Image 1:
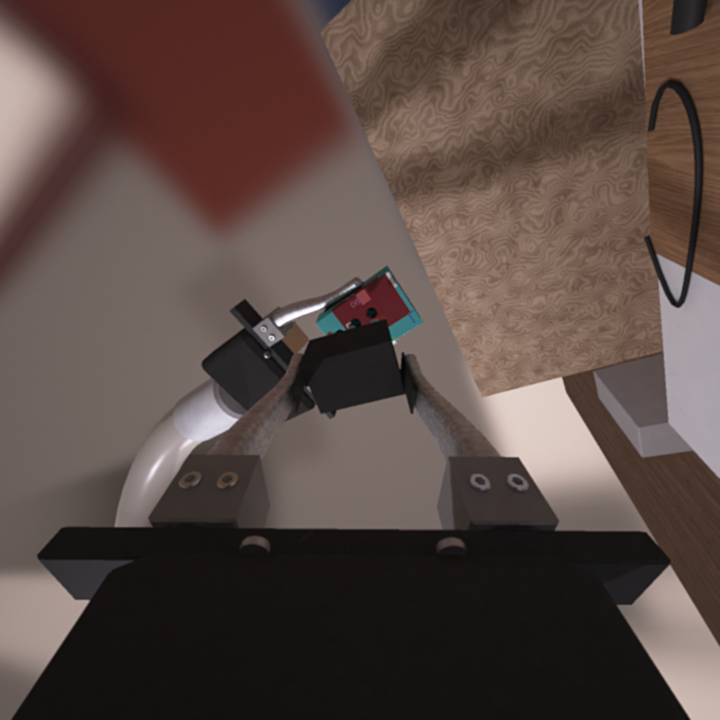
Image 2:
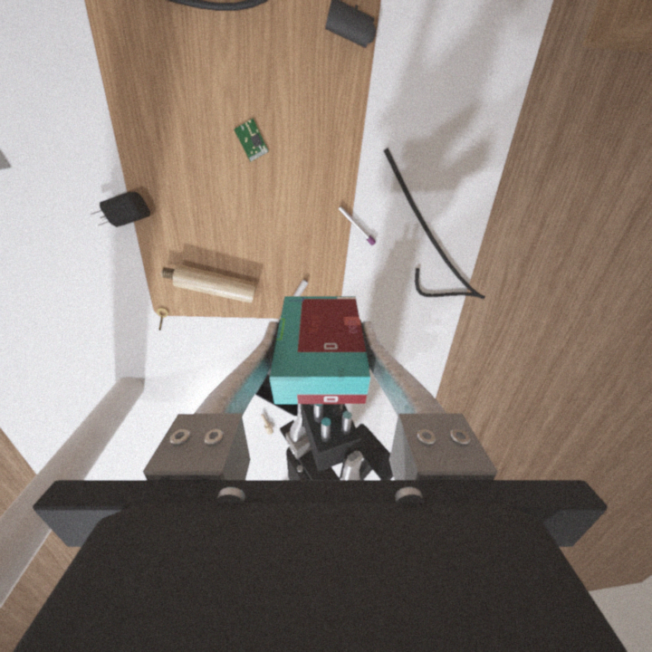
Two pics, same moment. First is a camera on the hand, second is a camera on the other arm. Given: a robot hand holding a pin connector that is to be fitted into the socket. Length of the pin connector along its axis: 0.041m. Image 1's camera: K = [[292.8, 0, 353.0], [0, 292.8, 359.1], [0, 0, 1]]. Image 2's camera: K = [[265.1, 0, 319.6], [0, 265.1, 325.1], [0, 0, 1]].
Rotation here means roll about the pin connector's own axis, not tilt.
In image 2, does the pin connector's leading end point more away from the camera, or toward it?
Toward

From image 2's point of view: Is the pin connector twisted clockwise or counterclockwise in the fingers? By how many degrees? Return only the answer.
Clockwise, 17°

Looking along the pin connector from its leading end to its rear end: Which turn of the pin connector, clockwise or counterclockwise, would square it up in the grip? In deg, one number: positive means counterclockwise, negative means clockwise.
+17
